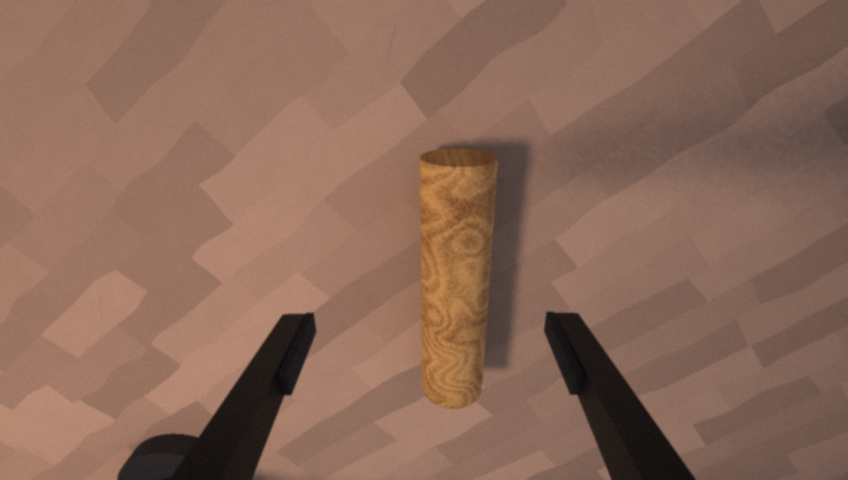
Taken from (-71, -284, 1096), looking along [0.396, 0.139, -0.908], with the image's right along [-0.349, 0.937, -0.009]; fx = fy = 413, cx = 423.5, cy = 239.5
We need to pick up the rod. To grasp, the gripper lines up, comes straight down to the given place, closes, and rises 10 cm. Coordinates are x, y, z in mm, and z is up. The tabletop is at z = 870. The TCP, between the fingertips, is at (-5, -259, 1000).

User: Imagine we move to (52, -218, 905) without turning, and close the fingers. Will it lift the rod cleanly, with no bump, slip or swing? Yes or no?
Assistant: No

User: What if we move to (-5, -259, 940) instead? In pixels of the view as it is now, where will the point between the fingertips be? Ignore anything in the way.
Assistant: (429, 235)

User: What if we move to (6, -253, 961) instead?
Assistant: (434, 288)

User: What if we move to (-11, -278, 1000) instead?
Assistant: (371, 286)

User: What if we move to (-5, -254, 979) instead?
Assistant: (444, 288)
